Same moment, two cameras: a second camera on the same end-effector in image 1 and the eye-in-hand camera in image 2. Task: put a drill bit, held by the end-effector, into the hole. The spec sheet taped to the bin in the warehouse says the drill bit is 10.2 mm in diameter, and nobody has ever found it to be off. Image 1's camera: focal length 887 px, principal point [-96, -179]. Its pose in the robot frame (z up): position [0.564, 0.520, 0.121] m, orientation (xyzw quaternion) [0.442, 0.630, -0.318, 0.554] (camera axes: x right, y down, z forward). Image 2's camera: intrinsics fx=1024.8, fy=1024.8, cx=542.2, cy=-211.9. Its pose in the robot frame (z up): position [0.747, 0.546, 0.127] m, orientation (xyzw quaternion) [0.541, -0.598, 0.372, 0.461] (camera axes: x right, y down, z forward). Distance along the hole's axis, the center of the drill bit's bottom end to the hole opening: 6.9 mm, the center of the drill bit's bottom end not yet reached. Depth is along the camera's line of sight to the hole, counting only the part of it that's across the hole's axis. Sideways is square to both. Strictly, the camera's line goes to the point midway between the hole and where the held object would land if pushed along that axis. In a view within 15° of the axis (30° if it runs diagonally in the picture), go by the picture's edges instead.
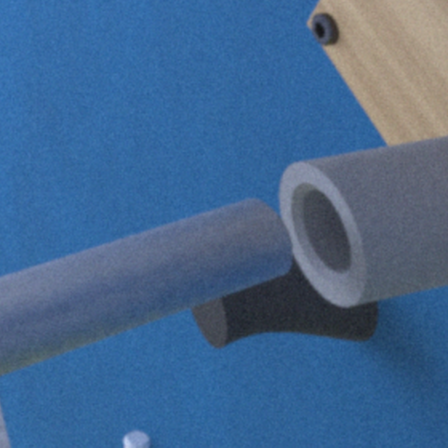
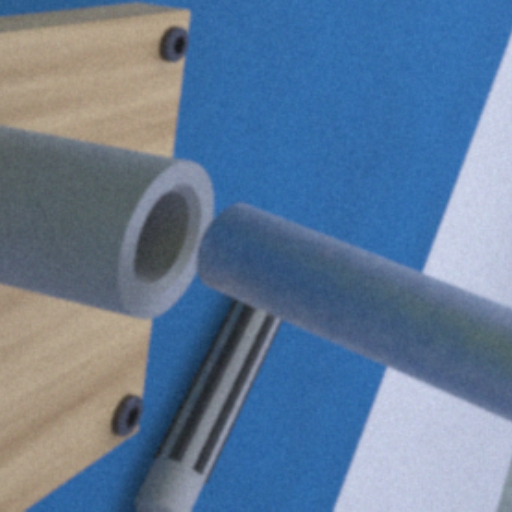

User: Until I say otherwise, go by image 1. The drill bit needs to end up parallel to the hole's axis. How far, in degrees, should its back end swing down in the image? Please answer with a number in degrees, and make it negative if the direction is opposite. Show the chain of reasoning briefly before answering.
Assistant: Leading end at [270, 234]
30 mm back along its center line: [88, 295]
If it were straight, that would be at [71, 273]
The difference has a component of 25.3 px down in the image
At about 8.58 px/mm, that's 25.3 / 8.58 = 2.9 mm
Its back end leans asin(2.9 / 30) = 6° that way, so its leading end points up in the image
Final answer: -6

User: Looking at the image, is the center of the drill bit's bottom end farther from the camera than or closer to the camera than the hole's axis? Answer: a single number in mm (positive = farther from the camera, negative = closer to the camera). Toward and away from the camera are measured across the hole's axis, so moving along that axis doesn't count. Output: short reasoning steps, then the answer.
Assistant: Image 1: leading end at [270, 234], hole at [319, 232]
Image 2: leading end at [220, 241], hole at [169, 238]
Let g be the gap along the axis, d the offset away from image 1's camera, and s the offset downward in image 1
s ≈ -0.9 mm
In image 1 it looks 6.4 mm out along the axis: 0.87 g + 0.5 d = 6.4
In image 2 it looks -0.9 mm across the axis (down is positive): -1.0 d + 0.02 s = -0.9
Solving: g = 6.8 mm, d = 0.9 mm
Final answer: +0.9

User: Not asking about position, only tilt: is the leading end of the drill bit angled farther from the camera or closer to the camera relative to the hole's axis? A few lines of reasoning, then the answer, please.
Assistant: If it were straight, the drill bit would be seen about 62° from end-on
It's seen about 55° from end-on
Its back end leans 62 - 55 = 7° closer to the camera, so its leading end points farther from the camera
Final answer: farther

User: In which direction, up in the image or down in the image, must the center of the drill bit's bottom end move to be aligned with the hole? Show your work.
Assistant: Leading end at [270, 234], hole at [319, 232]
Gap along the axis ≈ 6.9 mm
Pushed straight in, it lands at [313, 225]
Its miss has a component of 7.5 px up in the image
Scale that way ≈ 8.05 px/mm
Offset = 7.5 / 8.05 = 0.9 mm
Final answer: down

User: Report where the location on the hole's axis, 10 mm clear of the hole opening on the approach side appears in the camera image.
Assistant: [255, 244]

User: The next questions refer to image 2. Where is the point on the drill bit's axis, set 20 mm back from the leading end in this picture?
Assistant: [347, 294]

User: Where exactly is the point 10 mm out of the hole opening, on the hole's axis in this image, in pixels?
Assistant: [236, 253]

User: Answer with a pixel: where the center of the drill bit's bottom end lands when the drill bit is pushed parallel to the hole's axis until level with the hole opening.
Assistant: [175, 231]

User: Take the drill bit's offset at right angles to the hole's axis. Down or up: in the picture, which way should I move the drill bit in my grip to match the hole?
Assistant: down

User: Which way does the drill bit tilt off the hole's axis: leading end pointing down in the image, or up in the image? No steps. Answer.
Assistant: up

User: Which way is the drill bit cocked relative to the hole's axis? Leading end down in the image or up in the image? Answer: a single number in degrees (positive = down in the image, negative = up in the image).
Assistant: -8
